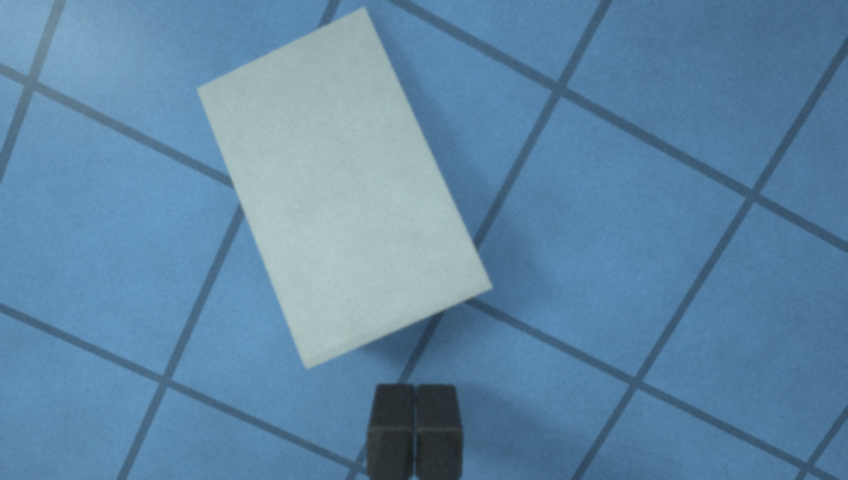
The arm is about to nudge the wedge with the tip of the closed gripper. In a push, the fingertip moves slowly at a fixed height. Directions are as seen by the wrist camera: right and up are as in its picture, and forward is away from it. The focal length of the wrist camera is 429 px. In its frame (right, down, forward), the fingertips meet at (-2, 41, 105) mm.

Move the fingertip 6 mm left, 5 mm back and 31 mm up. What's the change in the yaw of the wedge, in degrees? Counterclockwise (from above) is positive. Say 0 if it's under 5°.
0

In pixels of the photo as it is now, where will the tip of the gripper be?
(390, 281)
